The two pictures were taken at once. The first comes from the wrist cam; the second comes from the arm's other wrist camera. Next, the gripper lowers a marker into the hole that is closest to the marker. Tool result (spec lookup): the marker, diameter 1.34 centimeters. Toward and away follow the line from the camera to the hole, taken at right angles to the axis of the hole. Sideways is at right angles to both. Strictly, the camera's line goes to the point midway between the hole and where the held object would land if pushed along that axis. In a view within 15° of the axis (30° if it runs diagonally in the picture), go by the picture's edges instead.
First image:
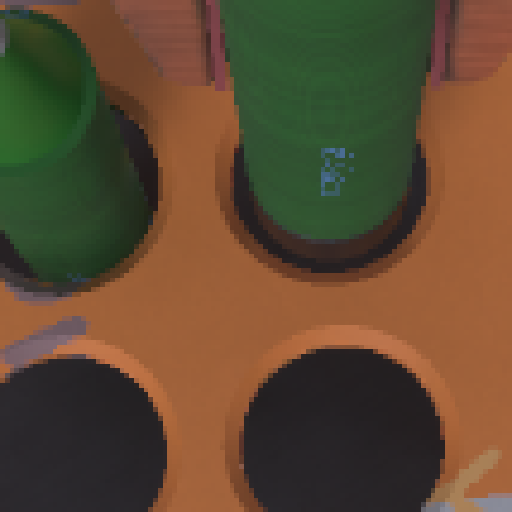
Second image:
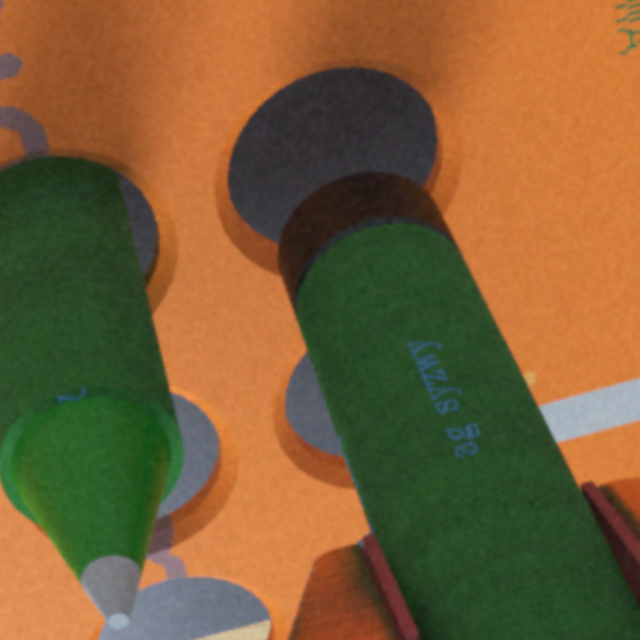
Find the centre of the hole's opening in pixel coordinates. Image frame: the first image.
[329, 172]

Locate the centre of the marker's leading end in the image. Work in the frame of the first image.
[329, 186]

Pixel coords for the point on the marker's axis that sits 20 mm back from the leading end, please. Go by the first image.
[328, 120]

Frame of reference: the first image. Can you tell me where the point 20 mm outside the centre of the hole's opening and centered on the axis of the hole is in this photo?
[329, 106]

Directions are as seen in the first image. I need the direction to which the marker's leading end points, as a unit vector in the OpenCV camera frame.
[-0.01, 0.33, 0.95]

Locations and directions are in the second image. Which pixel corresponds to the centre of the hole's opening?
[338, 175]

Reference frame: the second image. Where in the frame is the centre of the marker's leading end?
[357, 239]

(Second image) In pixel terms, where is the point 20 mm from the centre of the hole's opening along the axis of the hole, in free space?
[396, 310]

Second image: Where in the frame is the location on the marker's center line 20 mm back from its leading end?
[419, 385]

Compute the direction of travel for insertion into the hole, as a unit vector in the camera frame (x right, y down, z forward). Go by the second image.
[-0.08, -0.63, 0.77]

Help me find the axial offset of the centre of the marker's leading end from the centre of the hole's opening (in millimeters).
5.6

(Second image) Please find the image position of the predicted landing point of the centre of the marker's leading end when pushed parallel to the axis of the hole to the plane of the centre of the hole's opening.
[342, 204]

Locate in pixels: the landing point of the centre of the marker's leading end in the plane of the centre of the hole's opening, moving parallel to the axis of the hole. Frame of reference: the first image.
[329, 202]

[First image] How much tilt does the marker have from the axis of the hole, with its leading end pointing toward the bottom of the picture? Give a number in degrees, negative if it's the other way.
0

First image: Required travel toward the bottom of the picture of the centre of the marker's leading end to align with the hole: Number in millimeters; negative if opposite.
-2.8

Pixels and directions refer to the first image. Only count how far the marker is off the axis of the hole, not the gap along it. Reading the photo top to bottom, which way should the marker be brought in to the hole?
Toward the top

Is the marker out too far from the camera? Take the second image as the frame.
Yes

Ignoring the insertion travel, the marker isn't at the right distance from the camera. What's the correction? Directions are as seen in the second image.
Bring it closer to the camera.

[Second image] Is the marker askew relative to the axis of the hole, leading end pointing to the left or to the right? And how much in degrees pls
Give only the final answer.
0°
